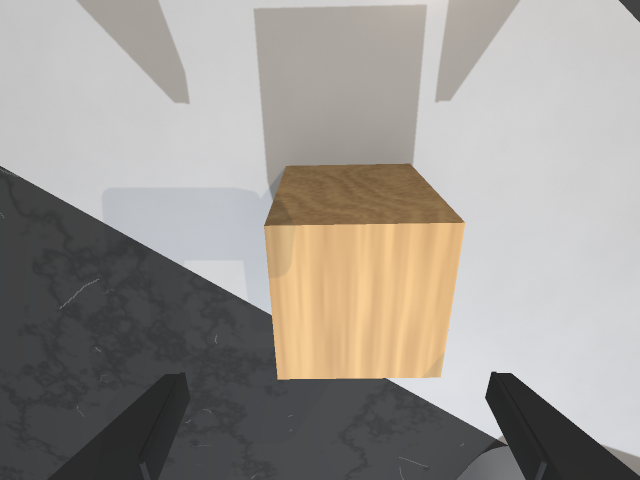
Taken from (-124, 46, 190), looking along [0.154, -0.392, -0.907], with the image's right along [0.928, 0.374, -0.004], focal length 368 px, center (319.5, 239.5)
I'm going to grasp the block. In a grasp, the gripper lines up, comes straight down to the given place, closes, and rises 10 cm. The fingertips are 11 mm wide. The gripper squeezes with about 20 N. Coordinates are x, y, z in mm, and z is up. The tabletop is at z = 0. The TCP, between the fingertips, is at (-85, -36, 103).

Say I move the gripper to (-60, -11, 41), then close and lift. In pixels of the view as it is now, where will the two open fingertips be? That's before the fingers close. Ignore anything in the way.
(300, 256) and (509, 255)

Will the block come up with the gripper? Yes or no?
No

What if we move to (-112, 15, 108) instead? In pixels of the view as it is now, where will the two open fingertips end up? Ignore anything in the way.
(120, 227) and (516, 225)

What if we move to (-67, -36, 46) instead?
(265, 299) and (469, 298)
